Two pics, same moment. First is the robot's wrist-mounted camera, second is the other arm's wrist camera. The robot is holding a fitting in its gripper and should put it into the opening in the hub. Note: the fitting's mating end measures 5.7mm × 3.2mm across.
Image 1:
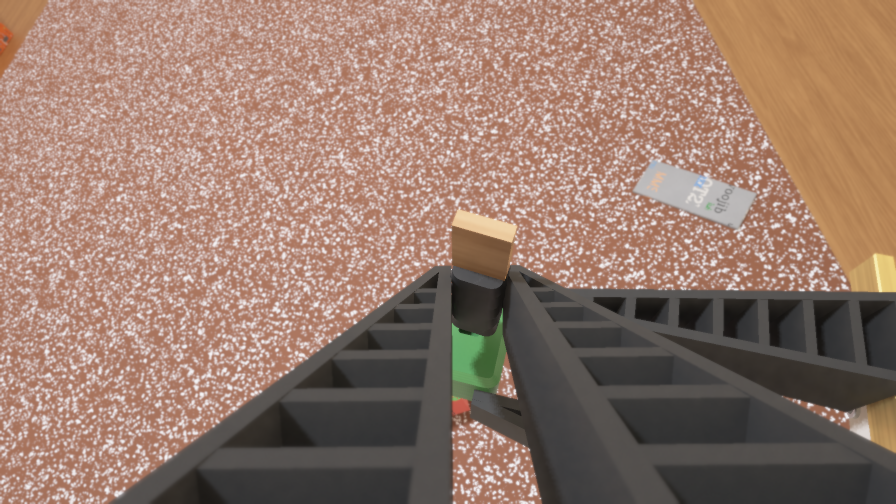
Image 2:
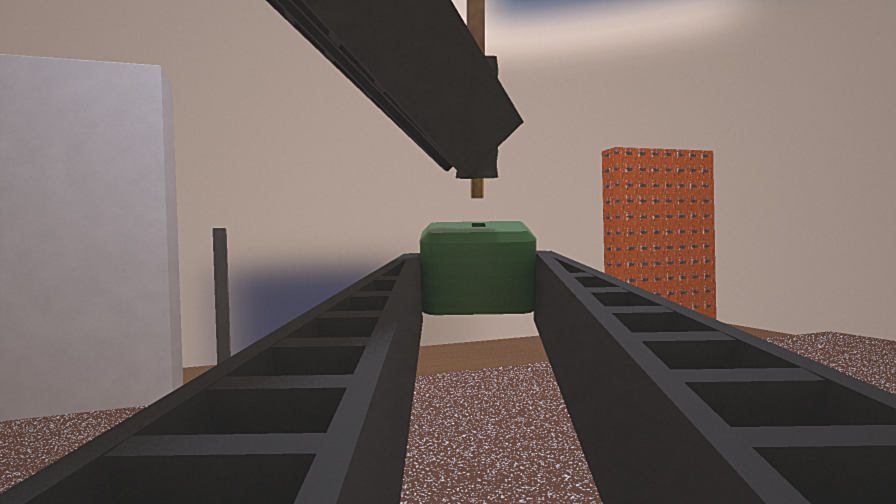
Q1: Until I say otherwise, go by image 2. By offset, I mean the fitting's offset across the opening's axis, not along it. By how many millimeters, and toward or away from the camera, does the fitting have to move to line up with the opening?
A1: 1.6 mm away from the camera.
